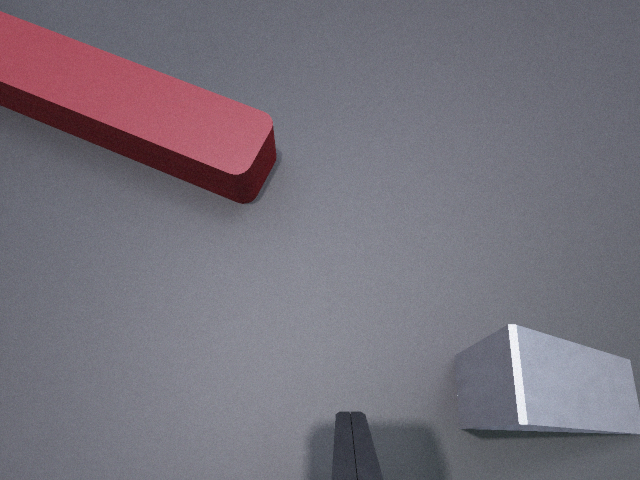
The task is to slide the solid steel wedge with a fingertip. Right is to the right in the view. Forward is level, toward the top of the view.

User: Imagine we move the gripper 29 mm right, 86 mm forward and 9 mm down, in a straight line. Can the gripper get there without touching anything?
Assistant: Yes.

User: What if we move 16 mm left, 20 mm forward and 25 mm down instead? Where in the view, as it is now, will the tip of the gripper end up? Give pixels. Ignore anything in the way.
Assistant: (289, 349)

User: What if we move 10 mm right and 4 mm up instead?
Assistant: (394, 416)

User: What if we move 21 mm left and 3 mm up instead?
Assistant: (261, 416)

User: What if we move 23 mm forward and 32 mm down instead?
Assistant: (340, 343)
